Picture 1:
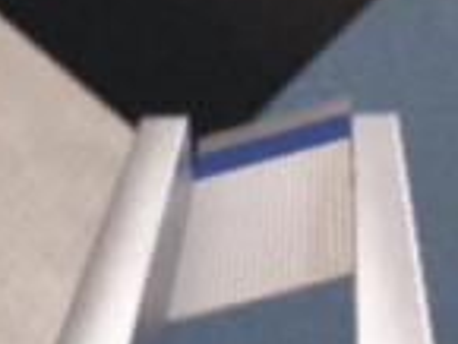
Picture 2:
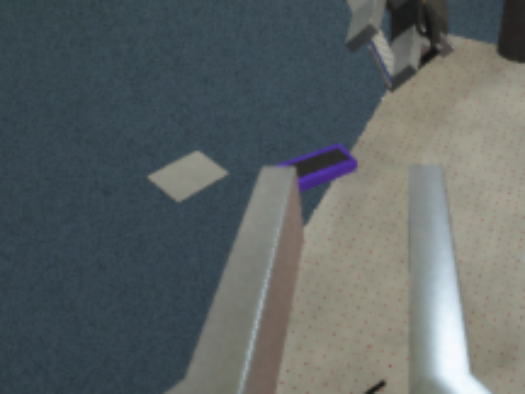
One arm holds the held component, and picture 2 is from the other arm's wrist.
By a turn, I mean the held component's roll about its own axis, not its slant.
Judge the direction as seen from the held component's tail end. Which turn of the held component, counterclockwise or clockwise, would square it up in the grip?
clockwise
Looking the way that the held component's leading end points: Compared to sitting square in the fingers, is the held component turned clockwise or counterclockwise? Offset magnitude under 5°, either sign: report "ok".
counterclockwise
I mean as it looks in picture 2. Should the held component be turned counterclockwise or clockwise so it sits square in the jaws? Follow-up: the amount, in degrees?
counterclockwise, 17.9°
